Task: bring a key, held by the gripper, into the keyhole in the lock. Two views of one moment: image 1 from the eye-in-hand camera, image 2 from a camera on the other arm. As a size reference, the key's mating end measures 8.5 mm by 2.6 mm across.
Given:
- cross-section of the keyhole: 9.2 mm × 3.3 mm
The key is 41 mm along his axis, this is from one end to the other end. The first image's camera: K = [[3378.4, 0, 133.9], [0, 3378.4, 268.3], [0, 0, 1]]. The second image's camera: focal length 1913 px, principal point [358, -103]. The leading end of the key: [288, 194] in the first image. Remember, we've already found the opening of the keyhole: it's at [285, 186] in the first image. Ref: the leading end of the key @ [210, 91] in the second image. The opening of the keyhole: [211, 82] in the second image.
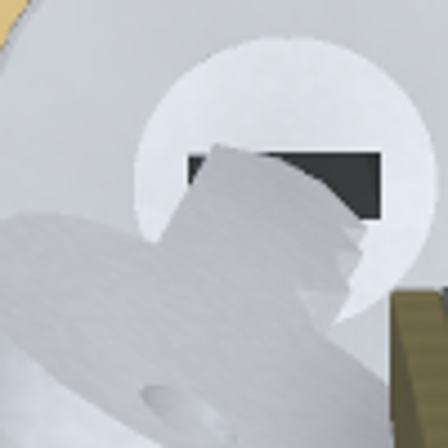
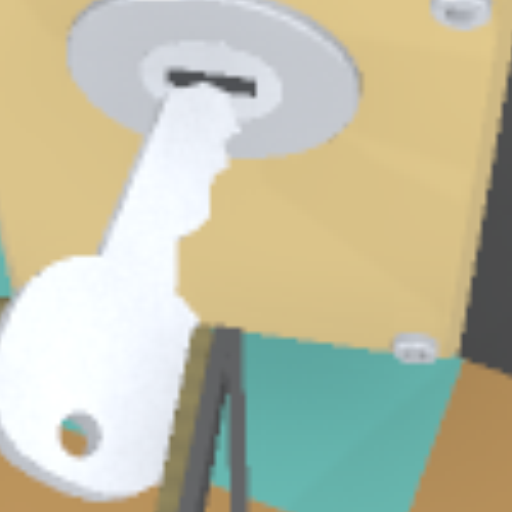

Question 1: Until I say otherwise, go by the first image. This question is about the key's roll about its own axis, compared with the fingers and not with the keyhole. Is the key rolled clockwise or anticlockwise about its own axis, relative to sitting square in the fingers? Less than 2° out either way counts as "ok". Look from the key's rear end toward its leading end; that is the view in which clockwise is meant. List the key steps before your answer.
Across its leading end, its midline runs from [265, 181] to [312, 207]
Square in the fingers, that would run from [262, 193] to [315, 195]
So it's rolled about 28° clockwise
Answer: Clockwise
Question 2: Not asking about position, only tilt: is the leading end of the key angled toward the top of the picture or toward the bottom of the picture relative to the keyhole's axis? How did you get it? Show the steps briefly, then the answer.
Leading end at [288, 194]
30 mm back along its center line: [195, 393]
If it were straight, that would be at [314, 376]
The difference has a component of 20.3 px toward the bottom of the picture
At about 24.66 px/mm, that's 20.3 / 24.66 = 0.8 mm
Its rear end leans asin(0.8 / 30) = 2° that way, so its leading end points toward the top of the picture
Answer: Up
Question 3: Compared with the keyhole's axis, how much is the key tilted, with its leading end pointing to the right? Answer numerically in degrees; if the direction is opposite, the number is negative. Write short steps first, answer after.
Leading end at [288, 194]
30 mm back along its center line: [195, 393]
If it were straight, that would be at [314, 376]
The difference has a component of 118.1 px to the left
At about 25.75 px/mm, that's 118.1 / 25.75 = 4.6 mm
Its rear end leans asin(4.6 / 30) = 9° that way, so its leading end points to the right
Answer: 9
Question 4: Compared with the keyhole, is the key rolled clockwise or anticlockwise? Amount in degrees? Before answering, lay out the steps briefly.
Across its leading end, its midline runs from [265, 181] to [312, 207]
Matched to the keyhole, that would run from [262, 193] to [315, 194]
So it's rolled about 29° clockwise
Answer: 29° clockwise
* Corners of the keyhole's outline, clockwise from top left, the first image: [188, 153], [381, 151], [381, 218], [189, 220]
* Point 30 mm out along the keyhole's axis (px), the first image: [309, 365]
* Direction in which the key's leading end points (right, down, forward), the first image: [0.16, -0.28, 0.95]
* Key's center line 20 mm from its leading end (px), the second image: [140, 267]
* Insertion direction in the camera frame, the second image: [0.13, -0.78, 0.61]
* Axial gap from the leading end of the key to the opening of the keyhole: 1.1 mm
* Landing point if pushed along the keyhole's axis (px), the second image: [212, 83]
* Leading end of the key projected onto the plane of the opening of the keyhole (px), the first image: [287, 188]
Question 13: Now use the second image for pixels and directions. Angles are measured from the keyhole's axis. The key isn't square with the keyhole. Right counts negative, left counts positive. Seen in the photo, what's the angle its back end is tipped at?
9°
